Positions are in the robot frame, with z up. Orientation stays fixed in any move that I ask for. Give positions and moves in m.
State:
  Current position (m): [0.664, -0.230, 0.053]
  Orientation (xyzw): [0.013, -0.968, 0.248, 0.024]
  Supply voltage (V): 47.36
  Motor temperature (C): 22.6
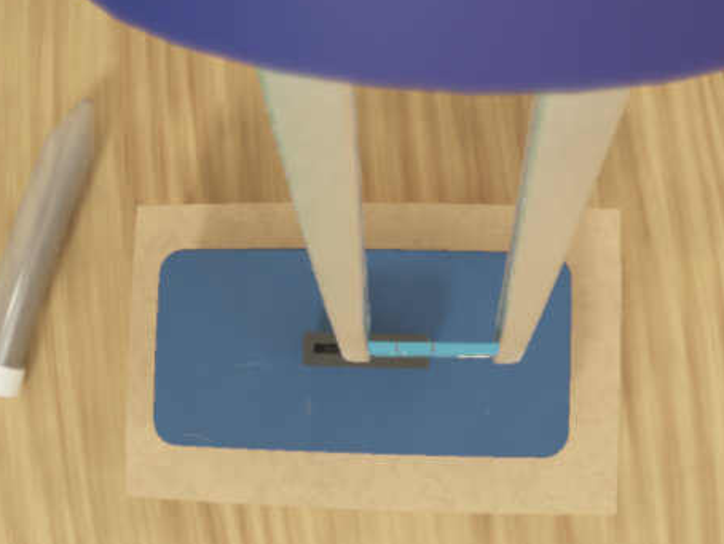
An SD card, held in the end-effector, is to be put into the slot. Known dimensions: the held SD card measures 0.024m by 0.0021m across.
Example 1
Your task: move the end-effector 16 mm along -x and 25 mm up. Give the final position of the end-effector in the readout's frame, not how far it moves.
[0.648, -0.230, 0.078]
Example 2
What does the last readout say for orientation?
[0.013, -0.968, 0.248, 0.024]
